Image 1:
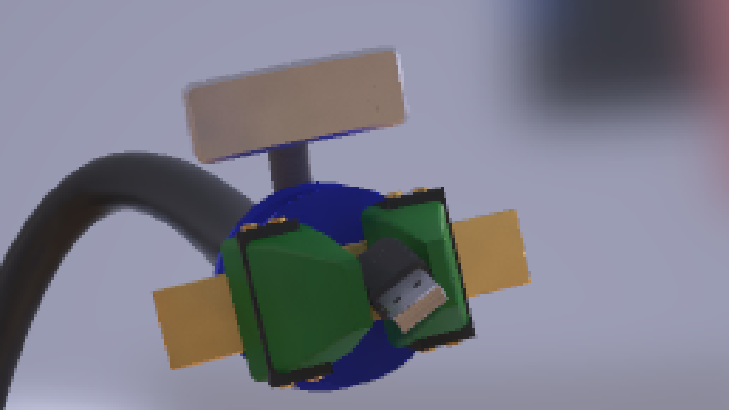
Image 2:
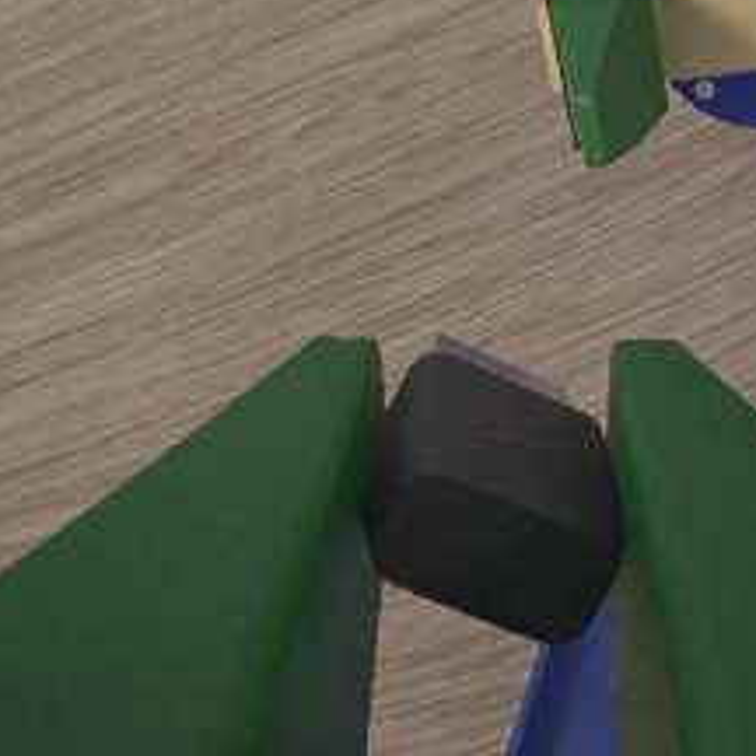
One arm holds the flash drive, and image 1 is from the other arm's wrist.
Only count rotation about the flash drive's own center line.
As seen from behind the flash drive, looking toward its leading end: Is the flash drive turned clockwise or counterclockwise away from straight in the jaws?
Clockwise

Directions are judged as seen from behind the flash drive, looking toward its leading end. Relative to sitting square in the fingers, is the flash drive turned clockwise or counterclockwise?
Clockwise

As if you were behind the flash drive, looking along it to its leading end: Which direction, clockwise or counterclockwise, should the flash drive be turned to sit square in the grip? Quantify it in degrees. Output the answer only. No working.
Counterclockwise, 26°

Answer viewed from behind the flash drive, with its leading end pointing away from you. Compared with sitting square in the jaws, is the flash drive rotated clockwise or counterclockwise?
Clockwise
